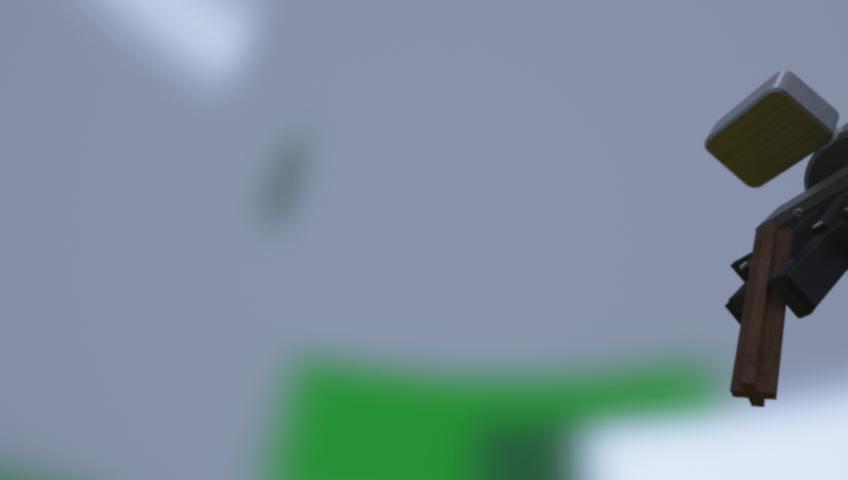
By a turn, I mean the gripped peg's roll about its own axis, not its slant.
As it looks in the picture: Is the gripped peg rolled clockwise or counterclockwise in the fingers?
Clockwise
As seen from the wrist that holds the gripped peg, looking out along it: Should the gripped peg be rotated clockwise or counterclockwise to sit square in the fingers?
Clockwise
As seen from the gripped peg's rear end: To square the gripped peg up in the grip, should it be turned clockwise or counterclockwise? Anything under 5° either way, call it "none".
Clockwise
